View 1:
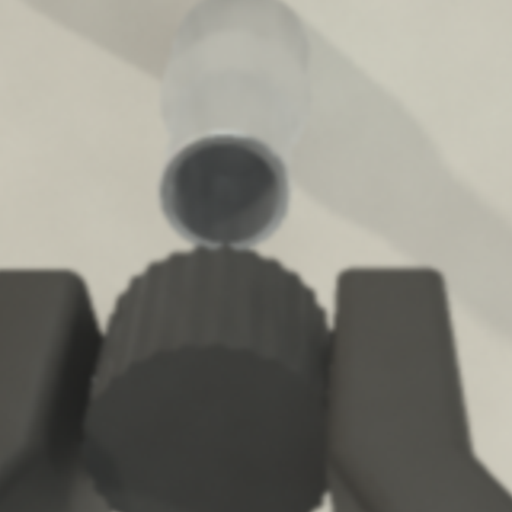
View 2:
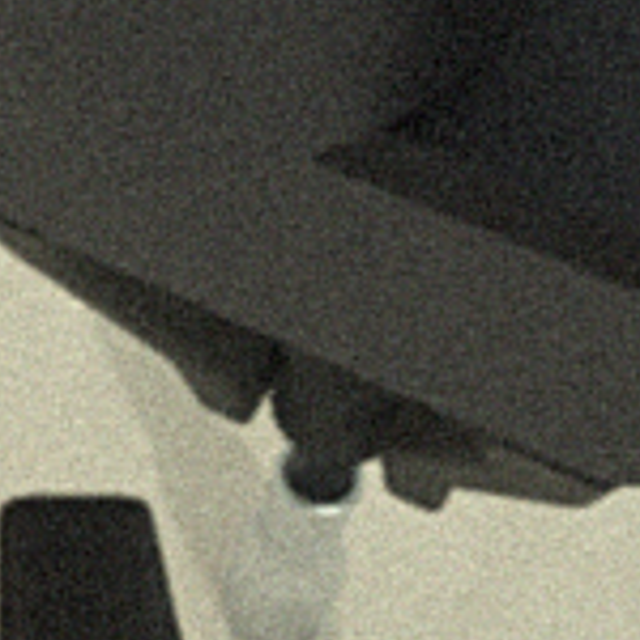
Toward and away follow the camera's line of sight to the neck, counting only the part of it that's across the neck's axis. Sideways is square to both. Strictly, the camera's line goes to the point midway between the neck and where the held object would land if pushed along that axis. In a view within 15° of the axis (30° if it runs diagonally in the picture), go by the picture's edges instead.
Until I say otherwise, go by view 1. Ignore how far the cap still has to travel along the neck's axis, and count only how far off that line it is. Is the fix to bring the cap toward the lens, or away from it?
Toward the lens, 3.2 mm.

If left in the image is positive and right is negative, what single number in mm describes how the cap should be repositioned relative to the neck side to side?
+0.8 mm

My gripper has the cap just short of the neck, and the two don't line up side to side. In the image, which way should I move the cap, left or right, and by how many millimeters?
Left, 0.8 mm
